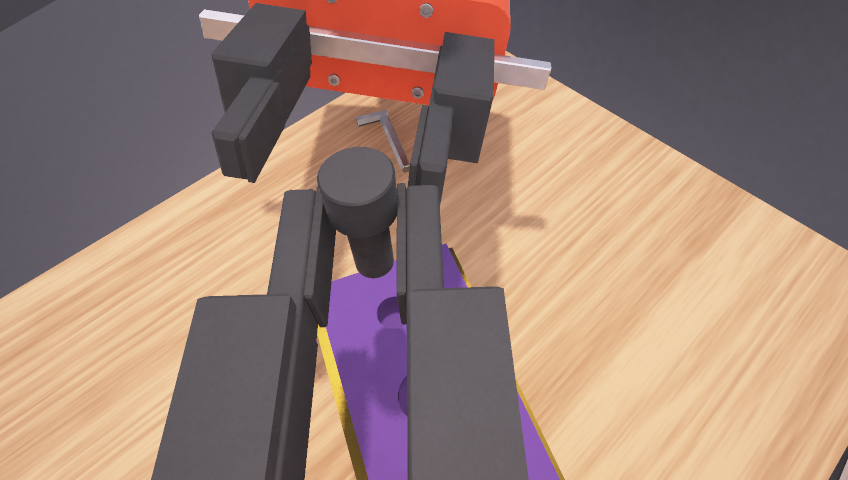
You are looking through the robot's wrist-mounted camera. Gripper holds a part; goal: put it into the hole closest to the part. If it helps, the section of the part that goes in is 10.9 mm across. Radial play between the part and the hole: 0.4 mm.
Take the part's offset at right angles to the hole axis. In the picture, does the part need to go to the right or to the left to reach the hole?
It needs to go to the right.
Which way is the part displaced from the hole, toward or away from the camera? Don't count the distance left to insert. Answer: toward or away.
away
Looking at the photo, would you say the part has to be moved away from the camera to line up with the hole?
No
